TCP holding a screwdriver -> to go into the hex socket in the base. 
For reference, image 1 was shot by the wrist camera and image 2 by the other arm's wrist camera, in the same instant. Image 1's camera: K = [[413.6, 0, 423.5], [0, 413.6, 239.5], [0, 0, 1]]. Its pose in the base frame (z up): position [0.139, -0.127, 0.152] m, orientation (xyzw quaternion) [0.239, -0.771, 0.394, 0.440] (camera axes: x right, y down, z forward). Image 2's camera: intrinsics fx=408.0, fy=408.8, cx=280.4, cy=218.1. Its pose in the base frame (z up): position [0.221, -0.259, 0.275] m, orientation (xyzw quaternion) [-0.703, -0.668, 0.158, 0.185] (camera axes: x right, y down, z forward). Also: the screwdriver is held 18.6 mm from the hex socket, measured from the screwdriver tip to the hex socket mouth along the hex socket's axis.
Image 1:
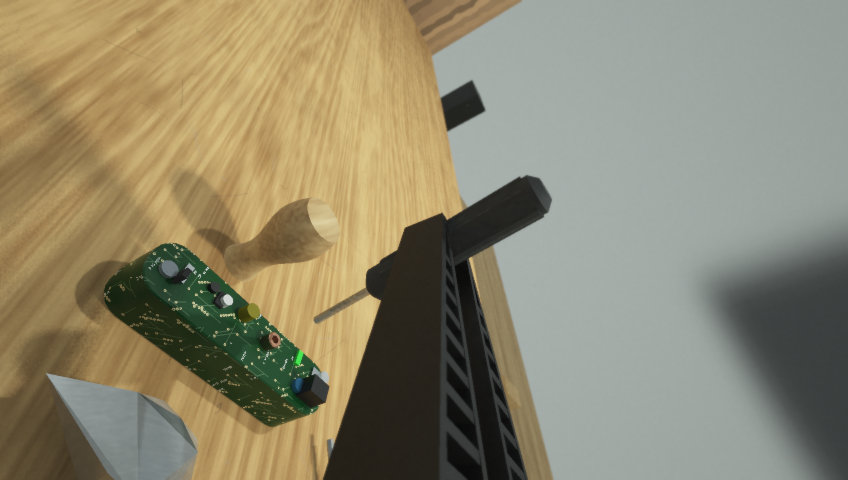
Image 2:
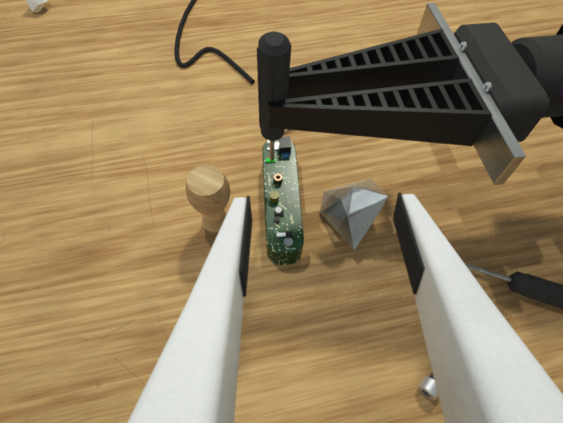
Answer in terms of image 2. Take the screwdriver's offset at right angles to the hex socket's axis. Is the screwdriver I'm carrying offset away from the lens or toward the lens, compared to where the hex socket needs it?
It's offset away from the lens.
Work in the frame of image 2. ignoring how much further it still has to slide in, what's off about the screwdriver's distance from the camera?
it's too far
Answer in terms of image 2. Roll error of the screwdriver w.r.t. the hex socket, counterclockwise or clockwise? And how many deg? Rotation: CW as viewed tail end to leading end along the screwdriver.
Unclear from this view: somewhere between 7 deg clockwise and 29 deg counterclockwise. A closer look or another angle would help.
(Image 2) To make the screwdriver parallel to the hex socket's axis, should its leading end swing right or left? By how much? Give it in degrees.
0 deg
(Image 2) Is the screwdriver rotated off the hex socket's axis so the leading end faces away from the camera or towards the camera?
Away
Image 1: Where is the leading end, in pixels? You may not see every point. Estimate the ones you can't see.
(315, 320)
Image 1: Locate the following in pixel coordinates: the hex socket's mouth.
(275, 339)
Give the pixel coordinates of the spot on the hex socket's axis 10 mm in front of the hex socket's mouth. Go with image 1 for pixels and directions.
(293, 331)
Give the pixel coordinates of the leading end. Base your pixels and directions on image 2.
(272, 159)
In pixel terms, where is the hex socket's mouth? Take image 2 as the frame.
(278, 177)
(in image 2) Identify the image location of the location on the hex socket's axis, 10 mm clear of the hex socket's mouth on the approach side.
(278, 169)
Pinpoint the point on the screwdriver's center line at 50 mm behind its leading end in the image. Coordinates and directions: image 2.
(272, 115)
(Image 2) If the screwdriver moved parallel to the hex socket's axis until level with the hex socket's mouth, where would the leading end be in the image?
(271, 174)
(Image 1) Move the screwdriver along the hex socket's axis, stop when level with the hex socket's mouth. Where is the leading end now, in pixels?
(282, 335)
